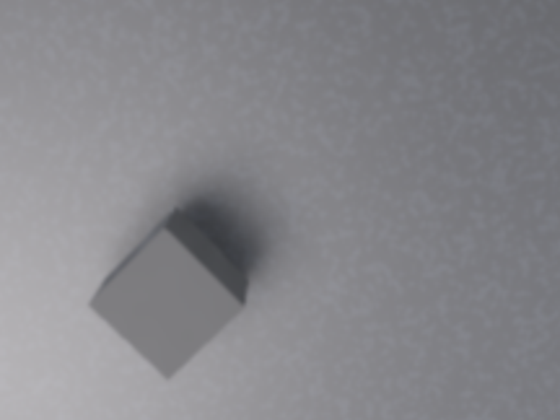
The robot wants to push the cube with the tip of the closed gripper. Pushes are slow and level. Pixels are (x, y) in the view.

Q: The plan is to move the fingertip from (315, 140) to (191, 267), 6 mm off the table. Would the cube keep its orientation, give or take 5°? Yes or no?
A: Yes
